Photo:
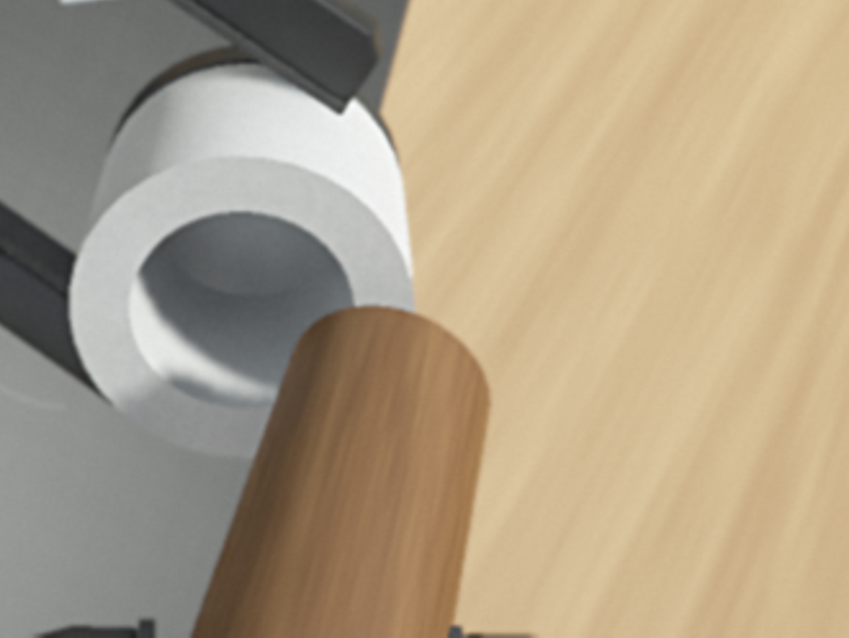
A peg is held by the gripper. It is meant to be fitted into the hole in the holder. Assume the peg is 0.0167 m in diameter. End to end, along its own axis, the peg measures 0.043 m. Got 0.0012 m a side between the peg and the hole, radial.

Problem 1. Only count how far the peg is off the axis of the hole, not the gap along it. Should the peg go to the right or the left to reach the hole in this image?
The left
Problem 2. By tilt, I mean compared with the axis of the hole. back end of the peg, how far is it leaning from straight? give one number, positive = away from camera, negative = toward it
+6°
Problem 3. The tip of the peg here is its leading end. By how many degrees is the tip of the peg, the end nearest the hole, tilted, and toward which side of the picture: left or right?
13° to the right
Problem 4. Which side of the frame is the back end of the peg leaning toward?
Left
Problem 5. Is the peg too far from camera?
Yes
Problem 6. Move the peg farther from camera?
No
